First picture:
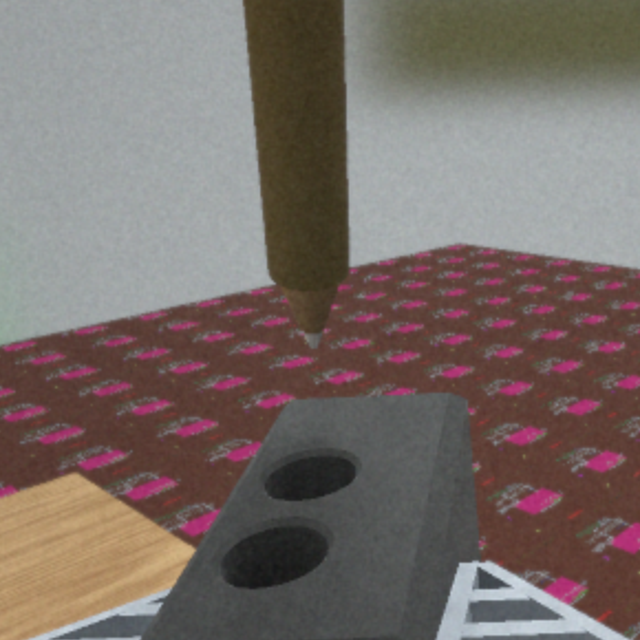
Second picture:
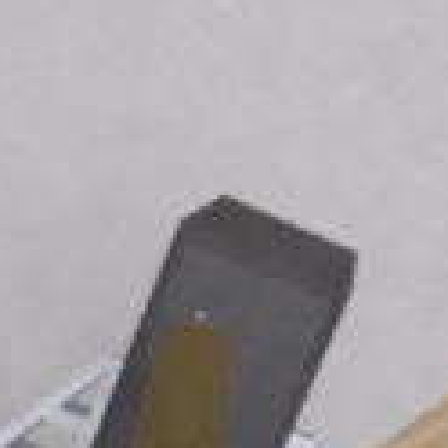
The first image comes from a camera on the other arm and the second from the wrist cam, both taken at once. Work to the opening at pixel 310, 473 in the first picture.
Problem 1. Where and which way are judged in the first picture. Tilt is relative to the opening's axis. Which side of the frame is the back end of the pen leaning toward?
Right

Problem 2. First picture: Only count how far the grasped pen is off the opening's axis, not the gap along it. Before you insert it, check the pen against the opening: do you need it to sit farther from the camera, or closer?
Closer

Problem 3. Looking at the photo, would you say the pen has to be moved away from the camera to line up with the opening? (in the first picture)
No

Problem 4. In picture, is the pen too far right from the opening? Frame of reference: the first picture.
Yes

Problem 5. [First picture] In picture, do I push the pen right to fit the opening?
No

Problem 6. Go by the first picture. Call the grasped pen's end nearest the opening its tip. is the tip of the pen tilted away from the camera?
yes

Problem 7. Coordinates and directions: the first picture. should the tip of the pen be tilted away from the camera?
no
